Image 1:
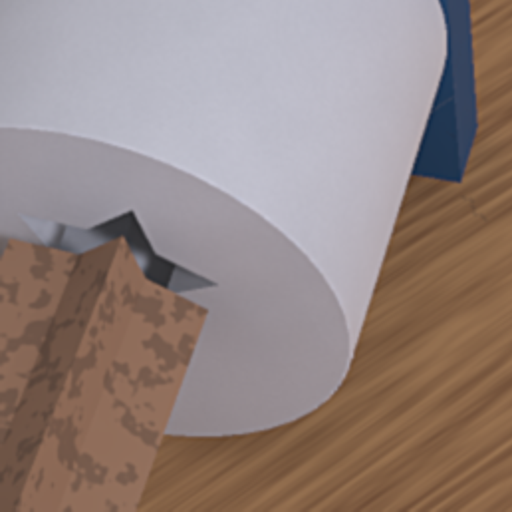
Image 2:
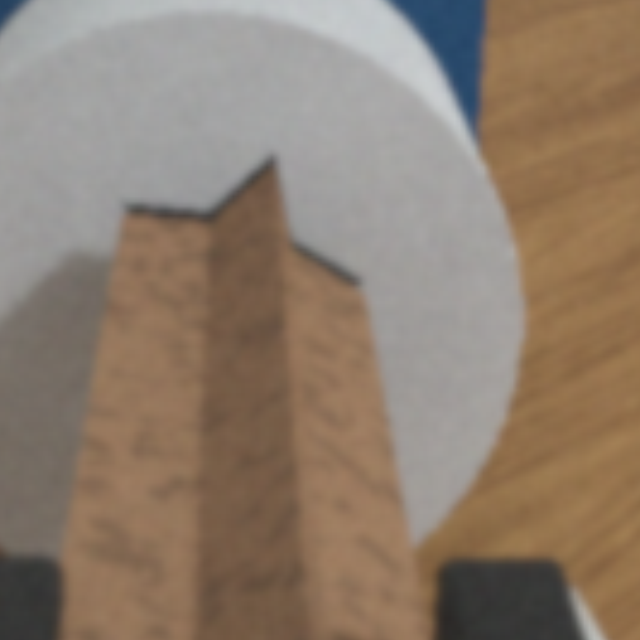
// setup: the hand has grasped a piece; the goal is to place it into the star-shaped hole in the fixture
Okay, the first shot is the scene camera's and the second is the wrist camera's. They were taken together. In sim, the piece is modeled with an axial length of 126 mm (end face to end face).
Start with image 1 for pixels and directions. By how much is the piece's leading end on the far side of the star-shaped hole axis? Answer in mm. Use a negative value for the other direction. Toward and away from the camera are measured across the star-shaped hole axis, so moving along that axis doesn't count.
0.0
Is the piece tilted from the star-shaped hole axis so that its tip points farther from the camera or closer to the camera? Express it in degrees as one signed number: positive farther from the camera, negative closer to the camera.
0.0
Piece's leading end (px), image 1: [104, 290]
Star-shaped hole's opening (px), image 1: [113, 266]
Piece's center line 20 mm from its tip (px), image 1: [63, 395]
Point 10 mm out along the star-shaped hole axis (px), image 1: [93, 317]
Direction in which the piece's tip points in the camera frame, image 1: [0.21, -0.76, 0.62]
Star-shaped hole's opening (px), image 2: [231, 281]
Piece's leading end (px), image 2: [231, 292]
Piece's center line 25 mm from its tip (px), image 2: [231, 356]
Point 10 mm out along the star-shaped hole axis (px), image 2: [231, 304]
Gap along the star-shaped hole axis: 4.8 mm
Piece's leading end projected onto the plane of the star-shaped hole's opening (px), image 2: [231, 281]
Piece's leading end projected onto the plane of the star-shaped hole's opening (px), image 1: [113, 266]
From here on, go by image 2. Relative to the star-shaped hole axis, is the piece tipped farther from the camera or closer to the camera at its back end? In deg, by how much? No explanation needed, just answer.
0.1 degrees closer
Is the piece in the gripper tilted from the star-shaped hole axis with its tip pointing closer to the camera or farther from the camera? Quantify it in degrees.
0.1 degrees farther
